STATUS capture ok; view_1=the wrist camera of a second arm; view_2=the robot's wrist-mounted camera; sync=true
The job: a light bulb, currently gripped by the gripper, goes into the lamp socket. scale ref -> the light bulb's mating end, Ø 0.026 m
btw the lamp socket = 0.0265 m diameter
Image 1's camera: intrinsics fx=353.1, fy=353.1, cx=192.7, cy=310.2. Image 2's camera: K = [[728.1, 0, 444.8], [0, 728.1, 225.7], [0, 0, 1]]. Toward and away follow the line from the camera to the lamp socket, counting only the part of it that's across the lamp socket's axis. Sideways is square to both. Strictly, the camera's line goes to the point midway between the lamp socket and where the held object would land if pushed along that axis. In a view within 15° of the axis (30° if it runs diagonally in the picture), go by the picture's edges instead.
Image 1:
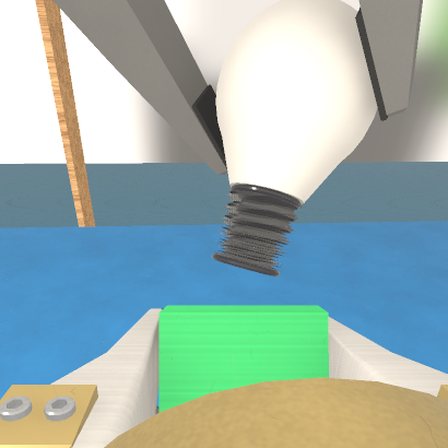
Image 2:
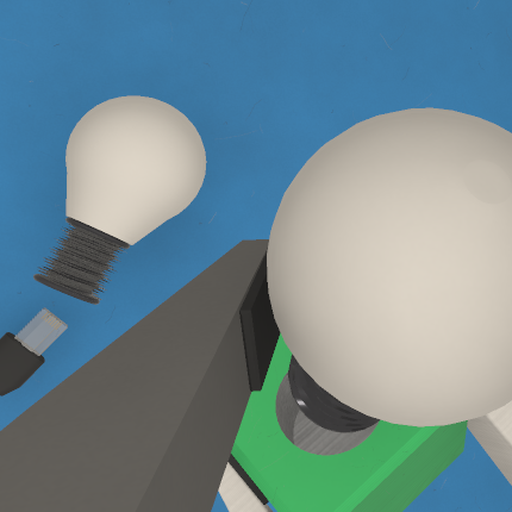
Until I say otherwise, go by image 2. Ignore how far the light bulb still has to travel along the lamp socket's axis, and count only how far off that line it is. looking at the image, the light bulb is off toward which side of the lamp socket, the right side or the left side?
the right side

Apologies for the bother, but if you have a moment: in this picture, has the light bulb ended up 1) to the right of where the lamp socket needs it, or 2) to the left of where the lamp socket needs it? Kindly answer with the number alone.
1

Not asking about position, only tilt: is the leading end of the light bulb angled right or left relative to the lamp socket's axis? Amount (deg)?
Left, 19°
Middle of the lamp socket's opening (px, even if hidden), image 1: (233,308)
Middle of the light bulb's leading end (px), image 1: (244,267)
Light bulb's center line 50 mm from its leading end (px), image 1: (287,121)
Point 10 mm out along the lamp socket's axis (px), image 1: (233,280)
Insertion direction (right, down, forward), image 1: [0.00, 1.00, -0.03]
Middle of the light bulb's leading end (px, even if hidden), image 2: (343,378)
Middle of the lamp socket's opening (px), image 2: (330,400)
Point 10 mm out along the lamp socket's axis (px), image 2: (324,386)
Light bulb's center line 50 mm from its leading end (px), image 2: (413,283)
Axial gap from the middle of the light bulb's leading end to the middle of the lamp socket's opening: 14.4 mm
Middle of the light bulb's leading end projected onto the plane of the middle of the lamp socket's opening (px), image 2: (350,398)
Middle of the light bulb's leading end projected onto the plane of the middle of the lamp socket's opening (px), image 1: (244,307)
